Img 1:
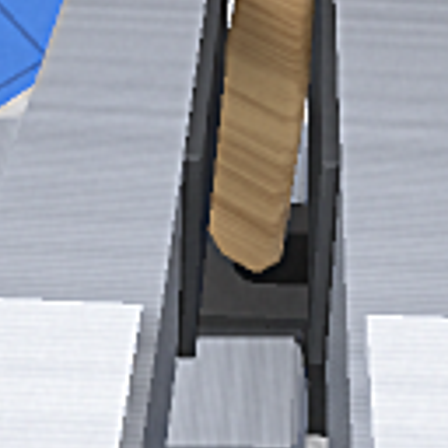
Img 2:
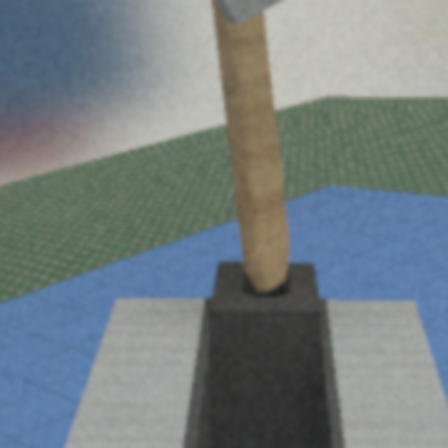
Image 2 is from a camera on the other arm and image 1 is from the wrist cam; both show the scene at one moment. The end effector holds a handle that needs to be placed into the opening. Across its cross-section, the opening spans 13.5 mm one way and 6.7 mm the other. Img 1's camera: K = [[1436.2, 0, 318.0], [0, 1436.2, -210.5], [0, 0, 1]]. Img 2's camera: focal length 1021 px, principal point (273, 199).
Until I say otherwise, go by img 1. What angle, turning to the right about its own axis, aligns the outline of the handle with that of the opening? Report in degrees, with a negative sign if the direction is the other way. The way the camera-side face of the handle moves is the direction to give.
28
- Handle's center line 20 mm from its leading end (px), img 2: (253, 140)
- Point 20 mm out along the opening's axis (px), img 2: (267, 143)
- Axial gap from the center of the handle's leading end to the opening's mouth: 1 mm
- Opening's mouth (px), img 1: (285, 258)
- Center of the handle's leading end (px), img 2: (270, 285)
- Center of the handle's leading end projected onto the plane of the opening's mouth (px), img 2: (270, 294)
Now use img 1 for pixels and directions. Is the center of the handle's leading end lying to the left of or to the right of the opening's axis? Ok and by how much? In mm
5 mm left
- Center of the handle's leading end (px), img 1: (242, 256)
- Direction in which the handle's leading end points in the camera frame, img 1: [-0.10, 0.75, 0.66]
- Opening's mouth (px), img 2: (266, 282)
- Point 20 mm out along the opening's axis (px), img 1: (292, 184)
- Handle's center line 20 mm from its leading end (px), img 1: (254, 163)
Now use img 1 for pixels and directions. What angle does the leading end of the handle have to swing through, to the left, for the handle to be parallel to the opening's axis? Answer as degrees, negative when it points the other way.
-3
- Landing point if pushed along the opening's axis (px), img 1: (242, 261)
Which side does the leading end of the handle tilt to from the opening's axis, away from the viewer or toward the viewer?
Toward
